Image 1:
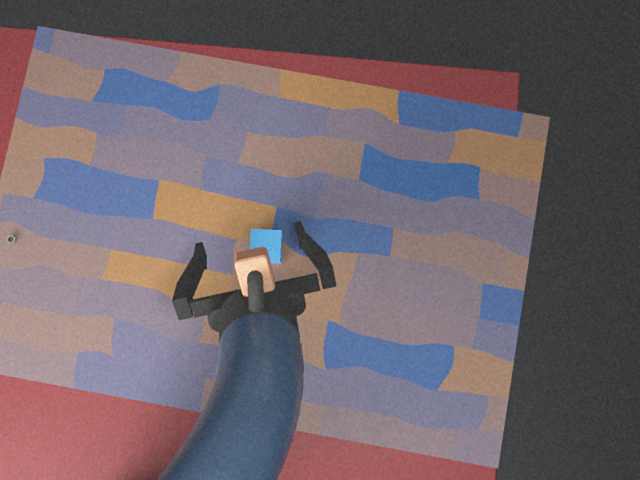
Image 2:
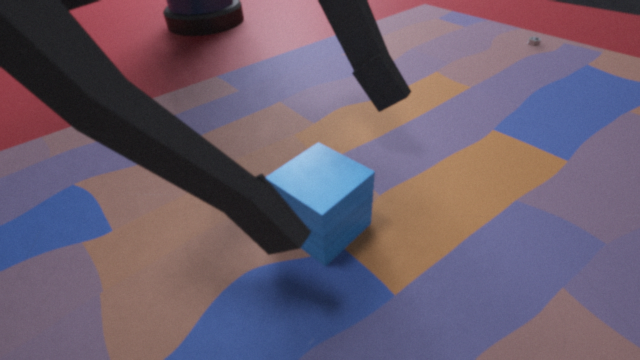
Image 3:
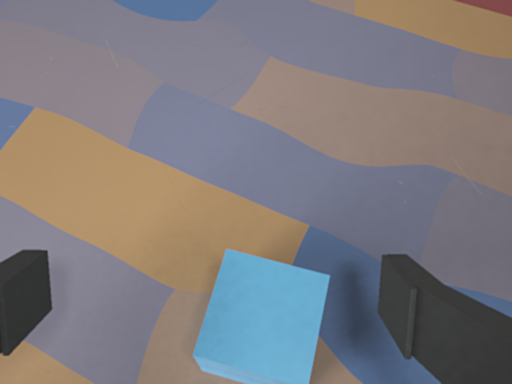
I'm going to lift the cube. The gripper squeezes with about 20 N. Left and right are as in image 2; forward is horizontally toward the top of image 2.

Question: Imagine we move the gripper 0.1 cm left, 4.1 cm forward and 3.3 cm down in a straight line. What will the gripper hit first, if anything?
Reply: The cube
